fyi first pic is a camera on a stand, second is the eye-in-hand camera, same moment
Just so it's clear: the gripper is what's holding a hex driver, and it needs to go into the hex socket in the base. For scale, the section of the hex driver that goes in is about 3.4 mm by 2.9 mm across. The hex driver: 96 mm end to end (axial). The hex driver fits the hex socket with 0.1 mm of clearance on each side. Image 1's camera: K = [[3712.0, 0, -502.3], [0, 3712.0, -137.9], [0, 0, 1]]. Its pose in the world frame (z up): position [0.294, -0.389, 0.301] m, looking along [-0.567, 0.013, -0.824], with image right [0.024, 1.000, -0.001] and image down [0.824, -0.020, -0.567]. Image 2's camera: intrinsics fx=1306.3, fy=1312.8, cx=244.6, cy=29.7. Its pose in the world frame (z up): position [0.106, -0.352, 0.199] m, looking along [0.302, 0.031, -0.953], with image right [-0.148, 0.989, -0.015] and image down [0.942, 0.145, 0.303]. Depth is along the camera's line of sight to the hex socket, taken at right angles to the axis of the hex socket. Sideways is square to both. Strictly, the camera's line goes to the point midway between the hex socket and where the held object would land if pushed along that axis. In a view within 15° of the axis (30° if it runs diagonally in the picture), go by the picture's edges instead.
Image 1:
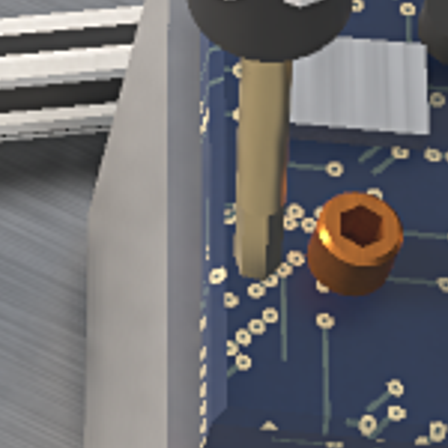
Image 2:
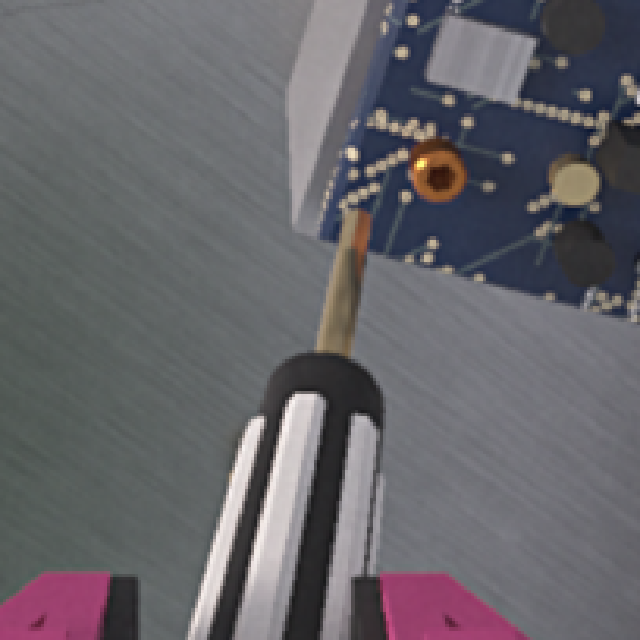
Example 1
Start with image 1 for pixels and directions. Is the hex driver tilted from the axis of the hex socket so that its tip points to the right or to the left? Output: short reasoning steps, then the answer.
Tip at [257, 261]
30 mm back along its center line: [267, 48]
If it were straight, that would be at [335, 40]
The difference has a component of 60.9 px to the left
At about 15.76 px/mm, that's 60.9 / 15.76 = 3.9 mm
Its rear end leans asin(3.9 / 30) = 7° that way, so its tip points to the right
Answer: right

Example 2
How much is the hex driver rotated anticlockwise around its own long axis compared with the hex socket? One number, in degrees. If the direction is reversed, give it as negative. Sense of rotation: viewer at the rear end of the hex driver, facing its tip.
16

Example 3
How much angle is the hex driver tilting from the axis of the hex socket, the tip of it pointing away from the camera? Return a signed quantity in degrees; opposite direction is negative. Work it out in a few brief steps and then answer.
If it were straight, the hex driver would be seen about 30° from end-on
It's seen about 27° from end-on
Its rear end leans 30 - 27 = 3° nearer to the camera, so its tip points further from the camera
Answer: 3

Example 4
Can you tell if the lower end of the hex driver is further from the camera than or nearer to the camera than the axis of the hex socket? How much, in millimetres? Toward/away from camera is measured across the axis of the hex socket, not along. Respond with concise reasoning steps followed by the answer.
Image 1: tip at [257, 261], hex socket at [361, 226]
Image 2: tip at [358, 221], hex socket at [440, 178]
Let g be the gap along the axis, d the offset away from image 1's camera, and s the offset to the right in image 1
s ≈ -6.0 mm
In image 1 it looks -5.1 mm out along the axis: 0.52 g + 0.85 d + 0.02 s = -5.1
In image 2 it looks 1.9 mm out along the axis: 0.43 g - 0.55 d + 0.72 s = 1.9
Solving: g = 3.9 mm, d = -8.3 mm
Answer: nearer, 8.3 mm

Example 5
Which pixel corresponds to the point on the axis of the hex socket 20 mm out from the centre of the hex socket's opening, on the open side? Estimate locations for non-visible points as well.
[417, 84]

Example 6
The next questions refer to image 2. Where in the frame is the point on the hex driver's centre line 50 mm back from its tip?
[306, 500]

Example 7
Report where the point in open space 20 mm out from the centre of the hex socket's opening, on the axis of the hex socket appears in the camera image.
[466, 261]

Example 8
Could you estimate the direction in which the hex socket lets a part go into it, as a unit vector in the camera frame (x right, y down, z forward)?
[0.01, -0.30, 0.95]

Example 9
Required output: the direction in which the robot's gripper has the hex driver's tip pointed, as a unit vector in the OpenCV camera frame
[0.16, -0.29, 0.94]

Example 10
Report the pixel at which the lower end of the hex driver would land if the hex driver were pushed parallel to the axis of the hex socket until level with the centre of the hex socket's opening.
[355, 206]

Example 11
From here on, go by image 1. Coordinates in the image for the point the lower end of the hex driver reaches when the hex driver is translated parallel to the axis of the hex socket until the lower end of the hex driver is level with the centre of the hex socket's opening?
[248, 287]
